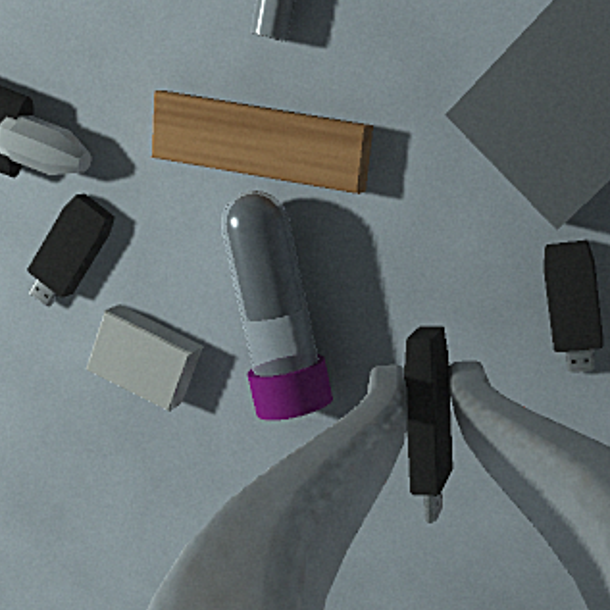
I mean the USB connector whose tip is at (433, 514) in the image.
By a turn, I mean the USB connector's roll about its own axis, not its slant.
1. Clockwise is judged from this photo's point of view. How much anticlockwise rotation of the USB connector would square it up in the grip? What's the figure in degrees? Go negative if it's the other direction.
14
